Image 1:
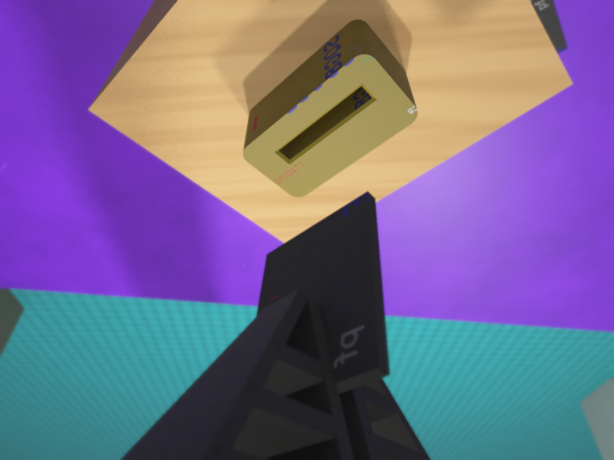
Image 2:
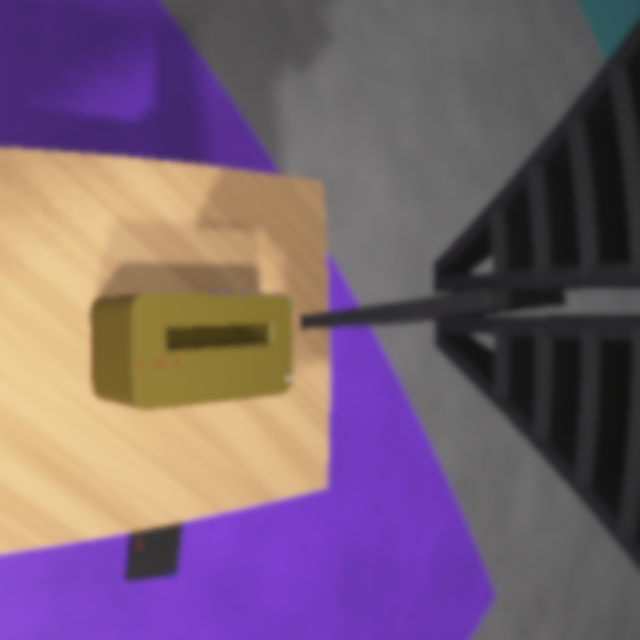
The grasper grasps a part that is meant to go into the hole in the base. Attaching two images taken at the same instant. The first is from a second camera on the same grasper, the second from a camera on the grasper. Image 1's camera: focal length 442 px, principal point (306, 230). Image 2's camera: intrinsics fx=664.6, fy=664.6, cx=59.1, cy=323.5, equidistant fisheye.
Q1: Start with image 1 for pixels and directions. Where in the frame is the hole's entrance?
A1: (323, 127)

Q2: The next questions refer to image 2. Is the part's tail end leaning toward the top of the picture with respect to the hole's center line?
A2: yes

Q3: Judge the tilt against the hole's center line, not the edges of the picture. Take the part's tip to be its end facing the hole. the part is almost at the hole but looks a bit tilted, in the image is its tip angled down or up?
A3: its tip is angled down.

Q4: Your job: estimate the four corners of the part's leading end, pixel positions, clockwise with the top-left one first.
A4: (298, 315), (397, 312), (398, 324), (299, 329)

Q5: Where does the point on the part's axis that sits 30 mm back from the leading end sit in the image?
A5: (518, 299)

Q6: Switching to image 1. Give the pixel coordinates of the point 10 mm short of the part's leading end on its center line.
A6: (314, 269)

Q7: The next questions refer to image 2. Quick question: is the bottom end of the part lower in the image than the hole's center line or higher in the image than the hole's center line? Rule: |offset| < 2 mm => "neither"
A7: higher

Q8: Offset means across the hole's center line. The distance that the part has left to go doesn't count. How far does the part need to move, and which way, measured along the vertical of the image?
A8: 3.0 mm toward the bottom

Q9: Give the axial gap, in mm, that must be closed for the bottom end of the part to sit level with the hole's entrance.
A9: 34.3 mm

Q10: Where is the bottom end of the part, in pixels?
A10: (352, 320)

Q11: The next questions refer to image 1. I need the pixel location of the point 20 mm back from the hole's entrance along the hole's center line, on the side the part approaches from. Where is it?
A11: (325, 184)

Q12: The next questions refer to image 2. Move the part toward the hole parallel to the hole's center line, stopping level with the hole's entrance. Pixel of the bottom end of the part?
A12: (223, 320)

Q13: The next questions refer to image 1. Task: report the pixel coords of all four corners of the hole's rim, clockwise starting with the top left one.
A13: (278, 152), (361, 87), (372, 99), (289, 161)

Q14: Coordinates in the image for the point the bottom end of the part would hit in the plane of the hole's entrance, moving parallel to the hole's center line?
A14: (314, 118)

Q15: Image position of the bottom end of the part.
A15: (317, 227)

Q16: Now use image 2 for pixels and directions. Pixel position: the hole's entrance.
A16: (223, 335)

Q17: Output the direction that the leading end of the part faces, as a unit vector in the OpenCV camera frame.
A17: [-0.39, 0.08, 0.92]

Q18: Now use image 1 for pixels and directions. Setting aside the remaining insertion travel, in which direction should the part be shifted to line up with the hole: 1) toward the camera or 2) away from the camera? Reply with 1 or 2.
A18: 2

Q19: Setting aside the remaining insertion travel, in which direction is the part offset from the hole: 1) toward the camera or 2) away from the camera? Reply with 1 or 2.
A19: 1
